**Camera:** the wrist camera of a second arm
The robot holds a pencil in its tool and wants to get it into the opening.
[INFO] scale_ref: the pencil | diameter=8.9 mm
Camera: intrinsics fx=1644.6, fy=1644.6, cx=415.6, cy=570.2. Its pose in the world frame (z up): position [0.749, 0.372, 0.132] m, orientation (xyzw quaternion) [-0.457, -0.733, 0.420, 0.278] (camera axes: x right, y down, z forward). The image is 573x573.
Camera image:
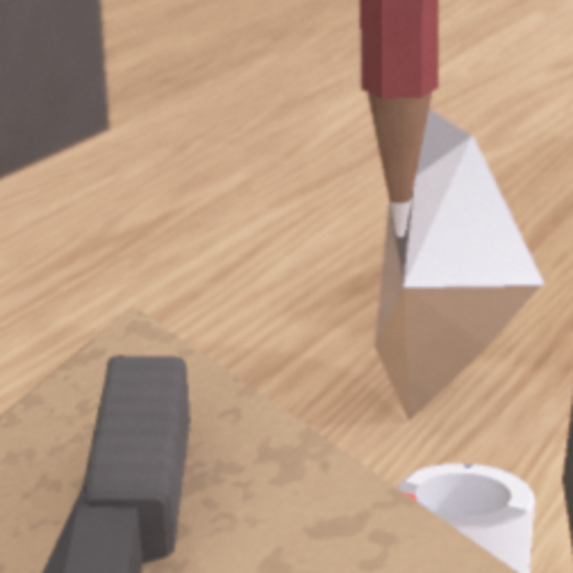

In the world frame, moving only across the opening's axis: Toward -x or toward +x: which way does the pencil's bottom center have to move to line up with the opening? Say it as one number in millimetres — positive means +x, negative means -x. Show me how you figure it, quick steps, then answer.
Move to the right ≈ 9.0 mm, along [-0.41, 0.91, 0.00]
Move away from the viewer ≈ 3.8 mm, along [-0.91, -0.41, 0.00]
x: 9.0 × -0.41 + 3.8 × -0.91 = -7.1 mm
Final answer: -7.1
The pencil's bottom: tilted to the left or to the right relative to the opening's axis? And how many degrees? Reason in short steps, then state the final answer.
Bottom at (400, 235)
20 mm back along its center line: (399, 63)
If it were straight, that would be at (403, 63)
The difference has a component of 3.9 px to the left
At about 8.87 px/mm, that's 3.9 / 8.87 = 0.4 mm
Its top leans asin(0.4 / 20) = 1° that way, so its bottom points to the right
Final answer: Right, 1°
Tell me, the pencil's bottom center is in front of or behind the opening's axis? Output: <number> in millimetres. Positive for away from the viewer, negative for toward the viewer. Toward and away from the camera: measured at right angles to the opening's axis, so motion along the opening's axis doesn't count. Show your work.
Bottom at (400, 235), opening at (464, 493)
Gap along the axis ≈ 36.0 mm
Pushed straight in, it lands at (395, 504)
Its miss has a component of 13.3 px toward the viewer
Scale that way ≈ 3.48 px/mm
Offset = 13.3 / 3.48 = 3.8 mm
Final answer: -3.8
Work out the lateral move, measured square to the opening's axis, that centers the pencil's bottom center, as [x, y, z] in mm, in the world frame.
[-7.2, 6.6, 0.0]
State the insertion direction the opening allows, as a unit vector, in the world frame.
[0.00, 0.00, -1.00]
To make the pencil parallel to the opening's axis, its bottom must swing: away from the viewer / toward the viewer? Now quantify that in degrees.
Toward, 1°
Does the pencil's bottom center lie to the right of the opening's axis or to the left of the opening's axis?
Left
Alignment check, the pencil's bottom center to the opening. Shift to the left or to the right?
Right
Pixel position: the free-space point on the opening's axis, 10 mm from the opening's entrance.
(467, 424)
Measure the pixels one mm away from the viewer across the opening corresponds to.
3.4
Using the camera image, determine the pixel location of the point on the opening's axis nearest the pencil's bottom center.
(475, 227)
